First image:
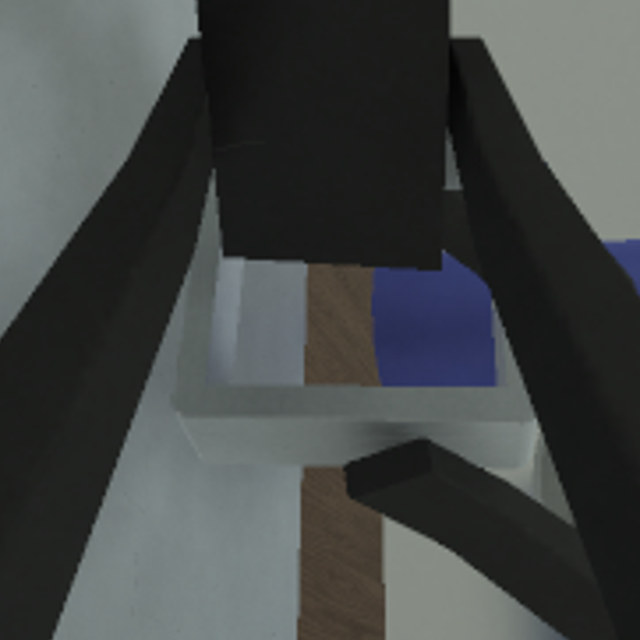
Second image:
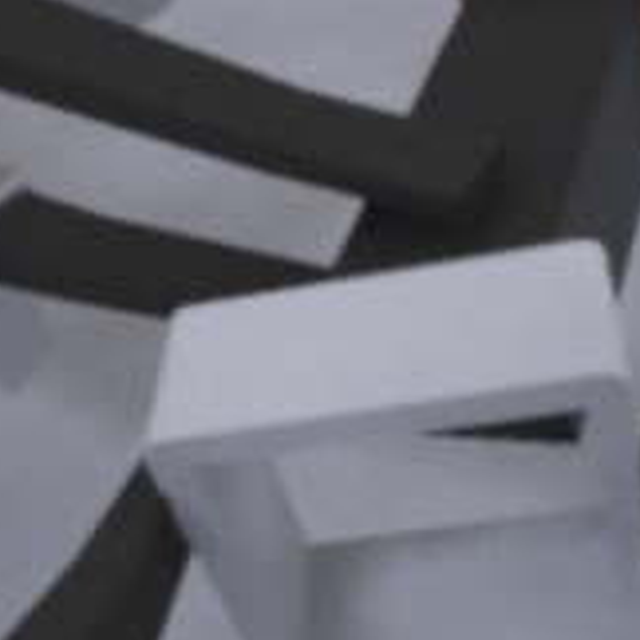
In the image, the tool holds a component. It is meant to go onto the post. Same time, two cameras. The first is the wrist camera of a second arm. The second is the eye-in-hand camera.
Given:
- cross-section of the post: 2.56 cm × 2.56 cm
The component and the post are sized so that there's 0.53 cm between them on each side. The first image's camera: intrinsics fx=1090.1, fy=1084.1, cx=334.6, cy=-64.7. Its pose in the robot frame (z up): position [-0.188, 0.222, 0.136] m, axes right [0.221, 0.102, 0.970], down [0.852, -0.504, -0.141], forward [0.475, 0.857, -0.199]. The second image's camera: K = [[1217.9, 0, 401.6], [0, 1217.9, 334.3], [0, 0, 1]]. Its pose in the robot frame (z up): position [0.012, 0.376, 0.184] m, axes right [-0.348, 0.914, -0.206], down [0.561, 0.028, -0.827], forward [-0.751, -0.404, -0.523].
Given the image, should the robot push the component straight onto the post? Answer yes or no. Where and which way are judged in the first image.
No. Tilt the component's back end 3° left and 18° toward the camera, pivoting on its leading end. Roll it 3° counterclockwise, as seen from its back end. Then guide it straight on.
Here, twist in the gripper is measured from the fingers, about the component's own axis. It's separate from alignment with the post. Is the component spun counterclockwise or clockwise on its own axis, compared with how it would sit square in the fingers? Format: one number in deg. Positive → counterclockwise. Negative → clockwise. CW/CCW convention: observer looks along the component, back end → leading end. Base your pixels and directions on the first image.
12
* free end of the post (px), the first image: [341, 187]
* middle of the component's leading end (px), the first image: [357, 244]
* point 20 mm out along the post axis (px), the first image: [344, 296]
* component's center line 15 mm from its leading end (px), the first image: [363, 292]
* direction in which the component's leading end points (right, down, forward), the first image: [-0.07, -0.66, -0.75]
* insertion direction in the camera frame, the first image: [-0.02, -0.86, -0.50]
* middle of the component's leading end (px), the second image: [424, 423]
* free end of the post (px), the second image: [453, 368]
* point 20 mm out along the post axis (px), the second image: [401, 506]
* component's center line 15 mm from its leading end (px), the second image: [425, 531]
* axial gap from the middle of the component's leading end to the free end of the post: 10.0 mm
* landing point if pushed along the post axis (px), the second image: [449, 357]
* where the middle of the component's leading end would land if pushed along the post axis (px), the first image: [356, 188]
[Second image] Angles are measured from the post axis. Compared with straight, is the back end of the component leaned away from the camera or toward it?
Toward the camera
